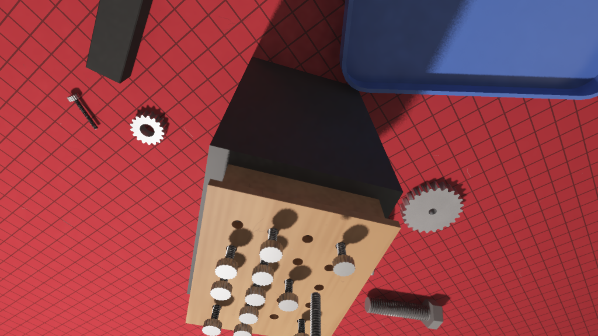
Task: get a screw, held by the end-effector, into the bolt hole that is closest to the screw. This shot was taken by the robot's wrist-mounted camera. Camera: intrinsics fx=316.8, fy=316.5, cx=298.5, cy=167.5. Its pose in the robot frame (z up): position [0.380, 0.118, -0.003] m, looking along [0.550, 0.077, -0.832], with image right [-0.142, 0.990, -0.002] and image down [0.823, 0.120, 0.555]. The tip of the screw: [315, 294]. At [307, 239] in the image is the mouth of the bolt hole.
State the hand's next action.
Tilt the screw's rear end 2 degrees to the right and 2 degrees further from the camera, pivoting on its tip. Shift the screw 2 mm to the left and 3 mm nearer to the camera. Then guide it straight in.
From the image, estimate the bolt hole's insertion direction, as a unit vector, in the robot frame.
[0.00, 0.00, -1.00]
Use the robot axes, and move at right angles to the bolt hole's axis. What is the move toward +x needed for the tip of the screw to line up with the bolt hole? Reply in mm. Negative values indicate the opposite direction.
-3
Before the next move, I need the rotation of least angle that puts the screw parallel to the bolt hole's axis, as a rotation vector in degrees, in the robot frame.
[-3, 2, 0]
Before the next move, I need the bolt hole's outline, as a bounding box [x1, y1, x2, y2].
[302, 235, 313, 243]
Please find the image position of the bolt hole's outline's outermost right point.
[313, 238]
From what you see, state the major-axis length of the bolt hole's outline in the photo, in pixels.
11
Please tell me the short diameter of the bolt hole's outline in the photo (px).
8
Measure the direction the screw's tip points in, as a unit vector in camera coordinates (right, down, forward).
[0.04, -0.52, 0.85]
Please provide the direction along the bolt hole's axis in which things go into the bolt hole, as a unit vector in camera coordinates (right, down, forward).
[0.00, -0.55, 0.83]
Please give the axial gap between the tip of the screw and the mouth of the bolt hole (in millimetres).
19
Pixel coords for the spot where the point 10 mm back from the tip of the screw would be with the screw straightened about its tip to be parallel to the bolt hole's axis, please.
[317, 327]
